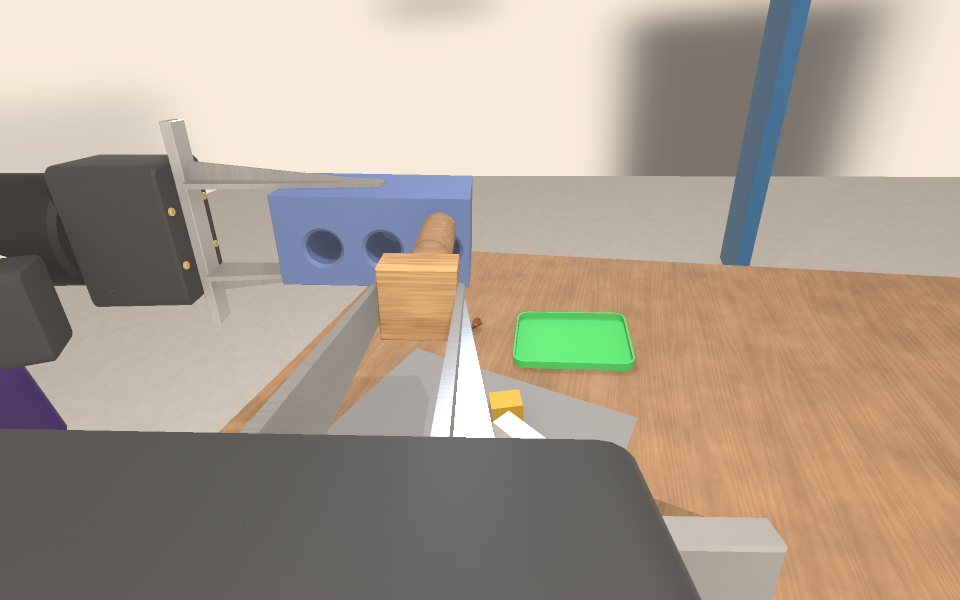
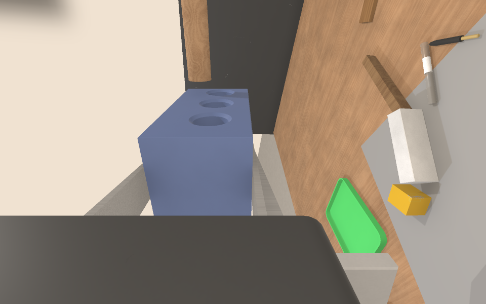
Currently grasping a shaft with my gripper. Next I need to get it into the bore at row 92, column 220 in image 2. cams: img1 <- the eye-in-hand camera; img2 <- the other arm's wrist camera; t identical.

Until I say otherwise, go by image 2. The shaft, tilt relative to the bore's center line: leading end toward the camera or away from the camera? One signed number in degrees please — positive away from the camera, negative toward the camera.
0
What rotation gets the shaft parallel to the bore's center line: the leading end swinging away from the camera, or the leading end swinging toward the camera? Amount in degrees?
0°
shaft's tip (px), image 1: [439, 229]
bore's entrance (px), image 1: [442, 250]
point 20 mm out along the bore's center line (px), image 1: [439, 263]
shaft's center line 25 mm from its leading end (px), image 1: [435, 243]
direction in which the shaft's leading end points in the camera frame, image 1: [0.01, -0.42, 0.91]
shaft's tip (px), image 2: [200, 79]
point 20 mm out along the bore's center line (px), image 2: [219, 68]
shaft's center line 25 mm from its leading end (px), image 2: [197, 48]
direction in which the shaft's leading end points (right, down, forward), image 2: [0.00, 0.90, 0.43]
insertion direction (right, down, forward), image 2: [0.00, 0.90, 0.43]
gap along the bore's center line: 10.9 mm
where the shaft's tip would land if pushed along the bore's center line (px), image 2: [201, 92]
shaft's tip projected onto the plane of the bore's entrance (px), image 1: [441, 223]
